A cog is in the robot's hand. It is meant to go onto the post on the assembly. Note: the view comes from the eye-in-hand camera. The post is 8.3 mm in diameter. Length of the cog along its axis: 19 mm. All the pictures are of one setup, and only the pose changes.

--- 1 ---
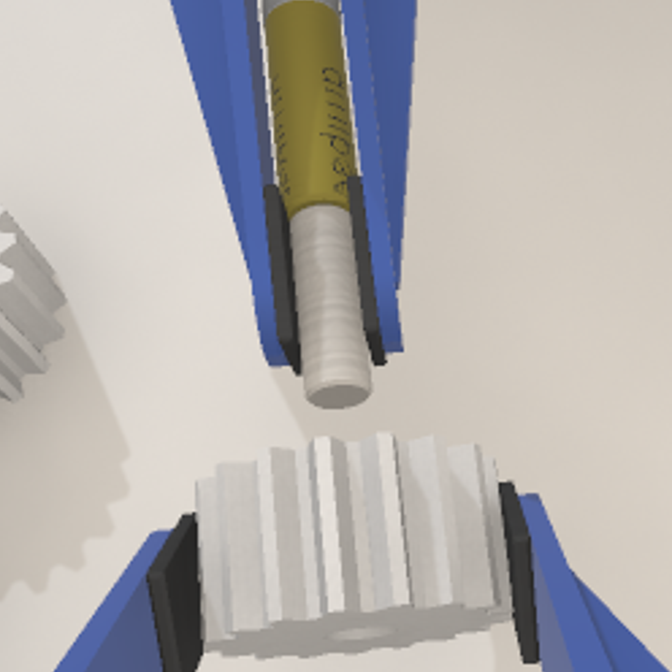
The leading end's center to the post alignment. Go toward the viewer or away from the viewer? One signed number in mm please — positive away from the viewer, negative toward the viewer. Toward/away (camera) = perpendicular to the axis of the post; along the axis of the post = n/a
-4.2
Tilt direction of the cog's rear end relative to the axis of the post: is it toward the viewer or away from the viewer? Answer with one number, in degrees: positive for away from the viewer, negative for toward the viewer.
4
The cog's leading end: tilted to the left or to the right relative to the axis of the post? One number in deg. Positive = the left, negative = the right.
0
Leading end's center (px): [347, 480]

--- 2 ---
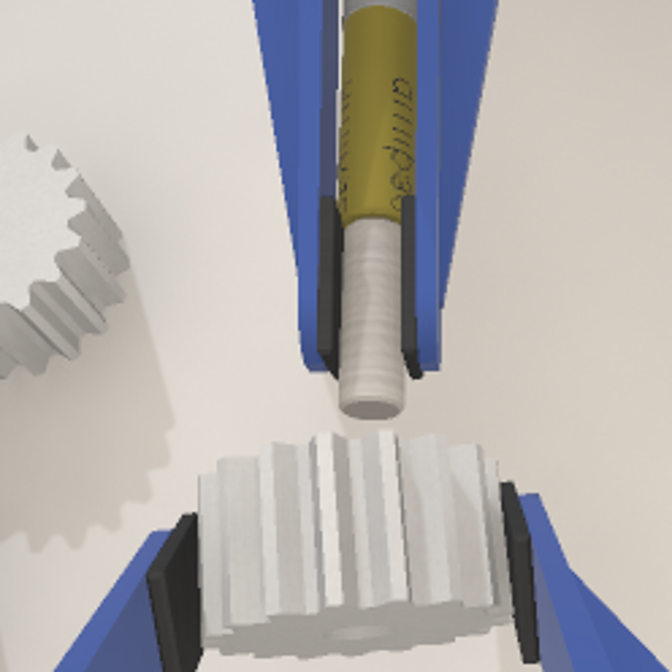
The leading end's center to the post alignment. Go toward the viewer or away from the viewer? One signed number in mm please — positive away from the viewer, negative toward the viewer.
-0.3
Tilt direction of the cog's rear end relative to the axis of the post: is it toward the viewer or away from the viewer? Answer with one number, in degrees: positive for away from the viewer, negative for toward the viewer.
-1
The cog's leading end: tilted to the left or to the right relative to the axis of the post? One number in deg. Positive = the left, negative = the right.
6
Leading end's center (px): [349, 480]

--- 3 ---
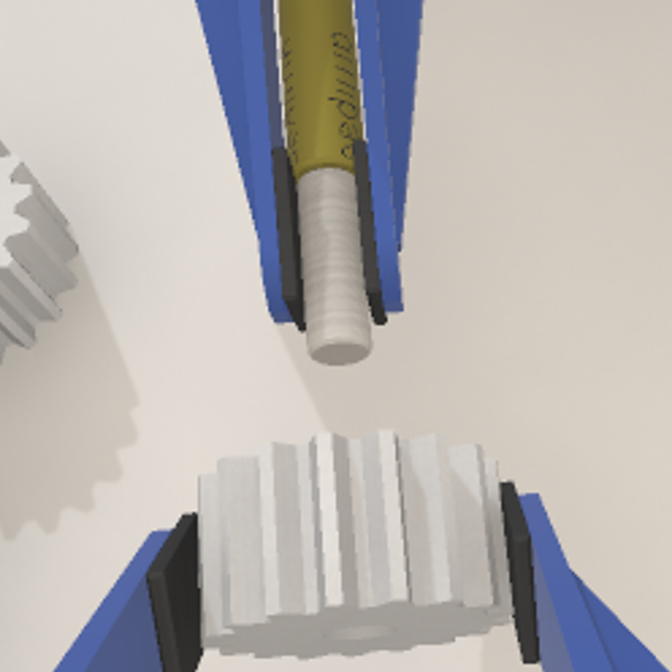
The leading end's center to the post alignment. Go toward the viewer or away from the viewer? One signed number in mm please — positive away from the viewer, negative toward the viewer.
0.0
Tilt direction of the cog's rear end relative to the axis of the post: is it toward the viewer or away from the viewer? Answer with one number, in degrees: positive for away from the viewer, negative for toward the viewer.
0
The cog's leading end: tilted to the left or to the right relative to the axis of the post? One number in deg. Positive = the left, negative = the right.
0
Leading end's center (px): [349, 480]

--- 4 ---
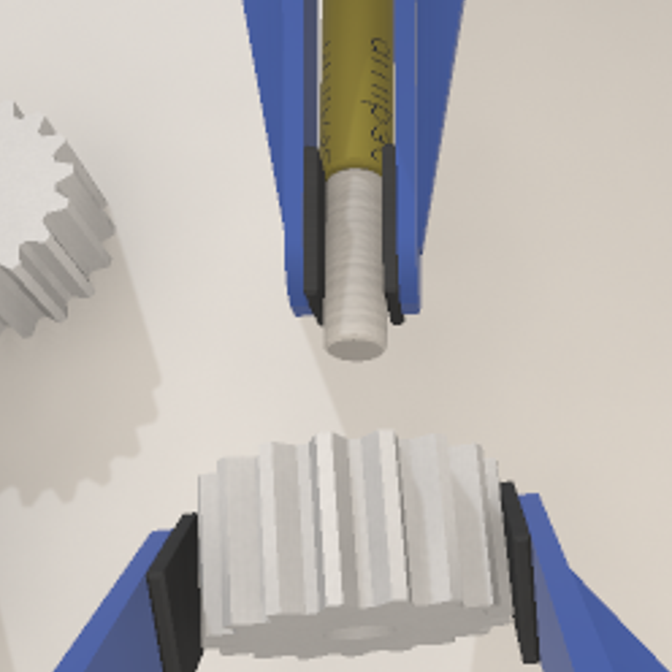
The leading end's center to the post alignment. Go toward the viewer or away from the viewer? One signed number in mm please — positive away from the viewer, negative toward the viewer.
3.8
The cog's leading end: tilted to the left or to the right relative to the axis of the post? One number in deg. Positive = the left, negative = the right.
4
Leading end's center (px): [349, 480]

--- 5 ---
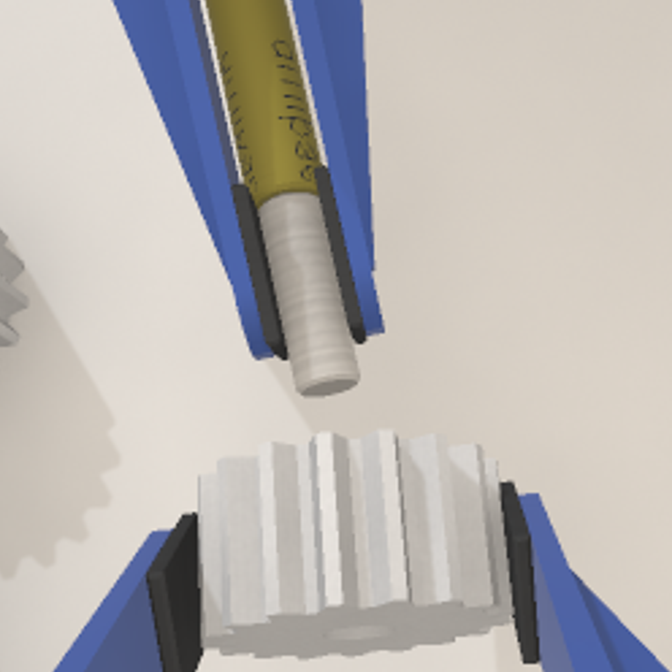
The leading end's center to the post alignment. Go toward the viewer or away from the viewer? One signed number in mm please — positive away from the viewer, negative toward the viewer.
1.8
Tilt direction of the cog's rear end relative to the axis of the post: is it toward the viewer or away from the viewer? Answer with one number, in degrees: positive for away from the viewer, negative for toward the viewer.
-8
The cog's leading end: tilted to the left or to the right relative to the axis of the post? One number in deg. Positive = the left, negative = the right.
-8
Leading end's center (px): [349, 480]

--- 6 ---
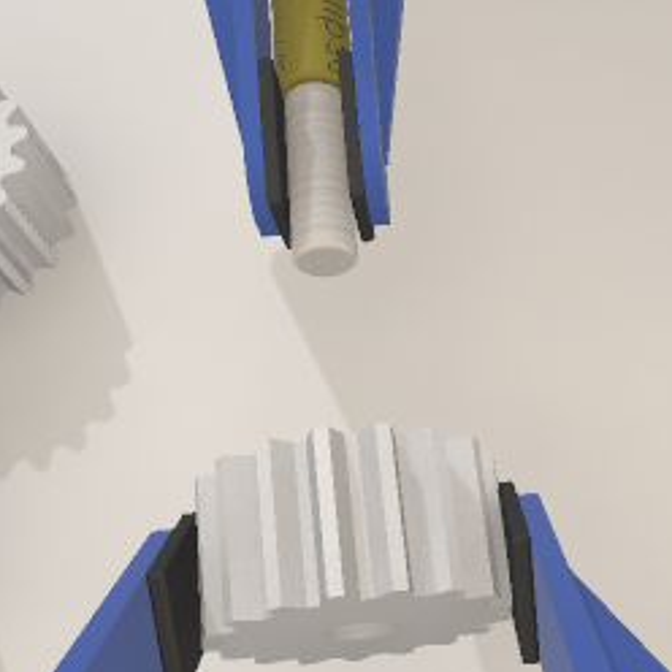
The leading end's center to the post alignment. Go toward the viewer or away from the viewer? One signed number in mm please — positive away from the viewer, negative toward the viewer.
-5.8
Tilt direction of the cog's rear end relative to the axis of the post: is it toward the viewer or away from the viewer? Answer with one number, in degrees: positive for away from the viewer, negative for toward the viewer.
0
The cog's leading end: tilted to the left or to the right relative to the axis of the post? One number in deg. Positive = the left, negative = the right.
2
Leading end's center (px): [346, 480]

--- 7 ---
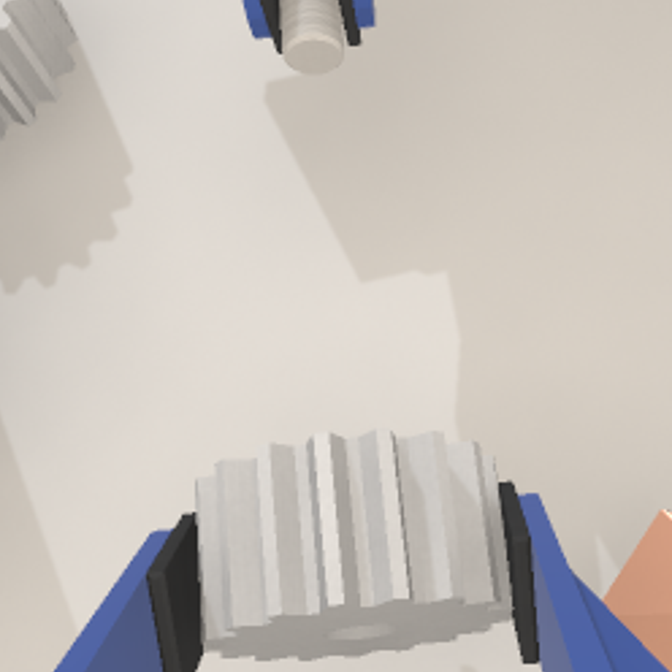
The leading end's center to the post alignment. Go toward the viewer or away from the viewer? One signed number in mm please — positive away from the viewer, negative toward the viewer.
-5.4
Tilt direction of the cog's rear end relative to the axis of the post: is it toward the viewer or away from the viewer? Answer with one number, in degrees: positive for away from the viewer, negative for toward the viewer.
0
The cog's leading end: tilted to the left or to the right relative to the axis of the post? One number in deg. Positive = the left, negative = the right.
1
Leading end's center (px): [347, 480]

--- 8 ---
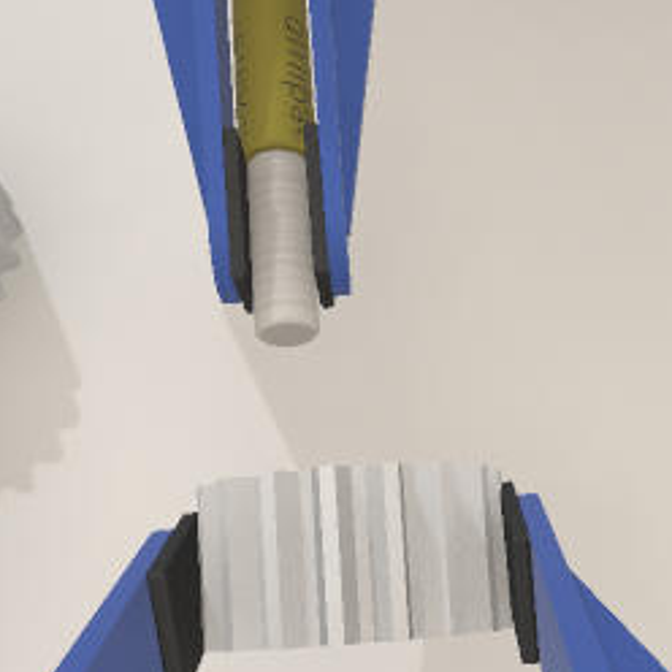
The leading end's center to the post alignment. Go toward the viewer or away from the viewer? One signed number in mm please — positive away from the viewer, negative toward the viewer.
2.2
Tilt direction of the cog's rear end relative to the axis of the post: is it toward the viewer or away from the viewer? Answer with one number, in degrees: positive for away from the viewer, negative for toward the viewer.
11
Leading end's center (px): [350, 481]
